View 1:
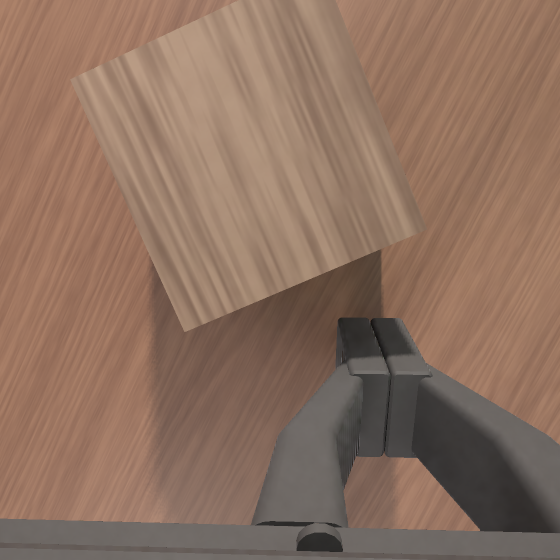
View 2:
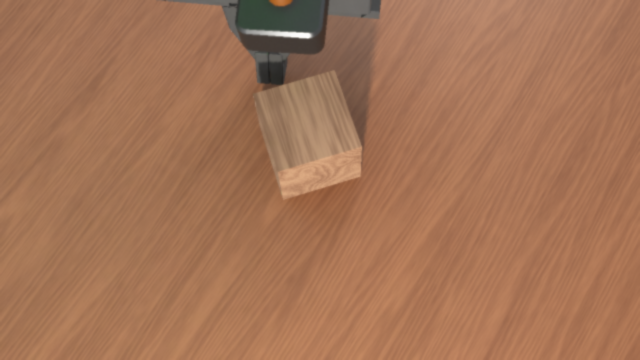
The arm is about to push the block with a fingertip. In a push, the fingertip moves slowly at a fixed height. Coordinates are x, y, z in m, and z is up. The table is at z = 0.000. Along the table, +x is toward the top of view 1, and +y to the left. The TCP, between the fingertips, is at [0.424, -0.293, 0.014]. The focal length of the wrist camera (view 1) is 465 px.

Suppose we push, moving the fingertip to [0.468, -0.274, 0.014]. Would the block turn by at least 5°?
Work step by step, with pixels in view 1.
The push goes from [367, 353] to [297, 183].
In view 1, it goes mostly up.
The center of mass is at [258, 171]. Projected to the push's height, it's at [261, 177].
The push's line passes right of the center of mass.
Pushing up, right of the center of mass, turns it counterclockwise.
Answer: Yes.

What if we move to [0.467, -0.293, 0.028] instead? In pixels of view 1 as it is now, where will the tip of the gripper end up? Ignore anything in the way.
[381, 181]

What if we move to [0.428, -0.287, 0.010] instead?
[344, 334]
